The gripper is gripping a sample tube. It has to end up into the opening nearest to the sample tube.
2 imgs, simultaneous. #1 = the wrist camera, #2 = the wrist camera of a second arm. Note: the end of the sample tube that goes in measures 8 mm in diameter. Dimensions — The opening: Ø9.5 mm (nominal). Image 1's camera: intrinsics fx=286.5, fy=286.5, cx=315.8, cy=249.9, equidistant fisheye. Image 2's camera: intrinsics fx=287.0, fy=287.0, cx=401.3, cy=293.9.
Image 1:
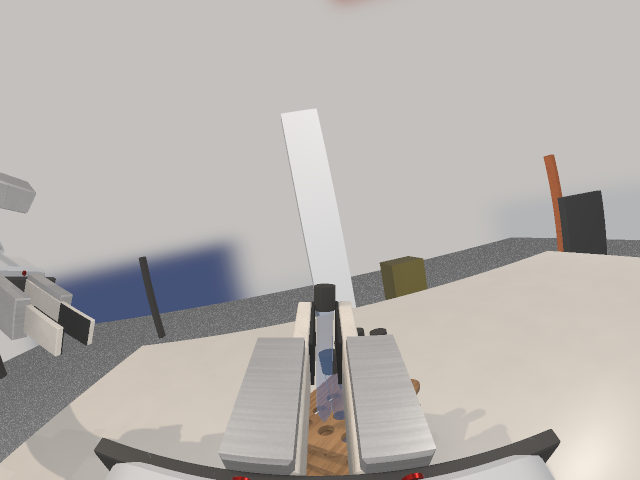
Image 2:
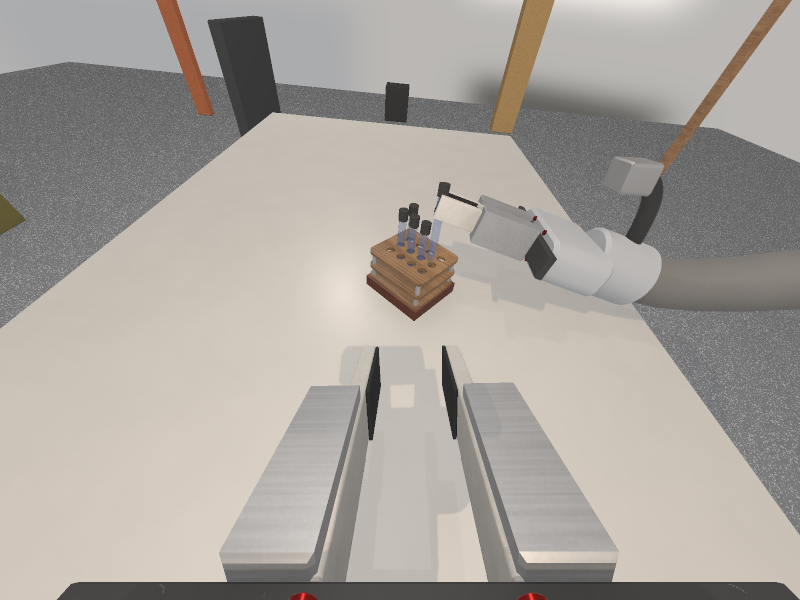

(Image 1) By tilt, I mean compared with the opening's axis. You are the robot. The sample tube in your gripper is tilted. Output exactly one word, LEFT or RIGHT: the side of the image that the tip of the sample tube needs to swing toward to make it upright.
RIGHT
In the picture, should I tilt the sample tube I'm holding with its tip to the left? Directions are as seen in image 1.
No
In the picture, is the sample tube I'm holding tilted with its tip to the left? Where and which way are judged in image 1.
Yes
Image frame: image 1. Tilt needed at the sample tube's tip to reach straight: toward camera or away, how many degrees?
Toward, 2°
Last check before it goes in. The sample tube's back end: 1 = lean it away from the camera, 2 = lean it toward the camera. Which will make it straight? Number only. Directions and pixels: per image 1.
1
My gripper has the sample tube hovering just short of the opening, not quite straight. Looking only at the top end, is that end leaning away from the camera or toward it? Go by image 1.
Toward the camera.
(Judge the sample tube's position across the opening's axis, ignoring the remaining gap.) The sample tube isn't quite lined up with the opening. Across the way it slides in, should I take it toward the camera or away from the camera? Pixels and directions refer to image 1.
toward
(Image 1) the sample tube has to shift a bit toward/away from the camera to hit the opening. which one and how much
toward, 2.3 mm
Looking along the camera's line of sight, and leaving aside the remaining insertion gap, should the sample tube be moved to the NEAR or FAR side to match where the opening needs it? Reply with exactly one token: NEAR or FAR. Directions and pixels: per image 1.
NEAR
